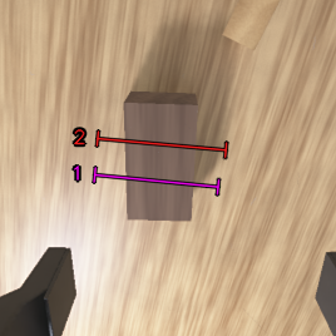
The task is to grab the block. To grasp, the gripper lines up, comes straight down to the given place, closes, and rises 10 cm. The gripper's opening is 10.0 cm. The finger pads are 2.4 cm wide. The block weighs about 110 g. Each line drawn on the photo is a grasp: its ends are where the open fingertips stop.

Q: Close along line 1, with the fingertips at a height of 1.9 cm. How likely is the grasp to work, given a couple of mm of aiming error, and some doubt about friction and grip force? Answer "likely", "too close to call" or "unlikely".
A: likely
